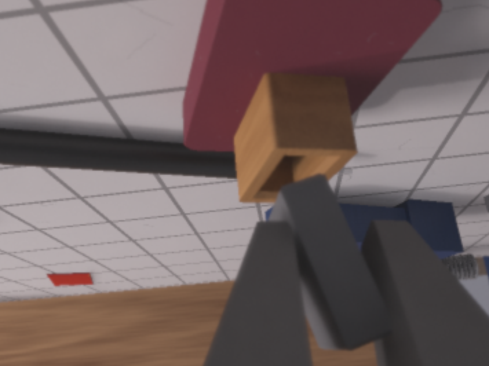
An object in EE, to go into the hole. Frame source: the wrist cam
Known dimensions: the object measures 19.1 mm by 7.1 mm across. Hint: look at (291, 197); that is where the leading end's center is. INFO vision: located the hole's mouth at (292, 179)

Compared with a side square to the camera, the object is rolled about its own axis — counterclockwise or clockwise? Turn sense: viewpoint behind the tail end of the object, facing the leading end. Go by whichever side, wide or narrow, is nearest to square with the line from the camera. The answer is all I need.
Clockwise

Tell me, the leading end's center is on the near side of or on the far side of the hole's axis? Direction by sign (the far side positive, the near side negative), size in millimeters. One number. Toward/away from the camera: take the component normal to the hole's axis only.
-19

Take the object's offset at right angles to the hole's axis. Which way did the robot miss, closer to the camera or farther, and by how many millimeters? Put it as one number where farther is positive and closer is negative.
-19 mm

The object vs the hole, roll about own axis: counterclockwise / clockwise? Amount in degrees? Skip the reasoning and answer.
Counterclockwise, 11°

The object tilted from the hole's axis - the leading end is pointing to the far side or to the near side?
Near side

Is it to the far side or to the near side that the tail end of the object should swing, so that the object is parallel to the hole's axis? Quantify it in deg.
Near side, 6°

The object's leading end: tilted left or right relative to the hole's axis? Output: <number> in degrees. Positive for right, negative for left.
-16

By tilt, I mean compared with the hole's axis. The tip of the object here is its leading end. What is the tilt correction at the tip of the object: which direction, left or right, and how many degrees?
Right, 16°
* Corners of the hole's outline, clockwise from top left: (288, 158), (331, 159), (296, 196), (259, 196)
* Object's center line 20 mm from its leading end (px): (342, 315)
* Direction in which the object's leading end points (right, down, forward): [-0.36, -0.89, 0.27]
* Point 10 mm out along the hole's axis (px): (298, 226)
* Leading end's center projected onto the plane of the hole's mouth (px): (284, 140)
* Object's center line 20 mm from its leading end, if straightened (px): (307, 323)
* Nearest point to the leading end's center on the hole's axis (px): (298, 227)
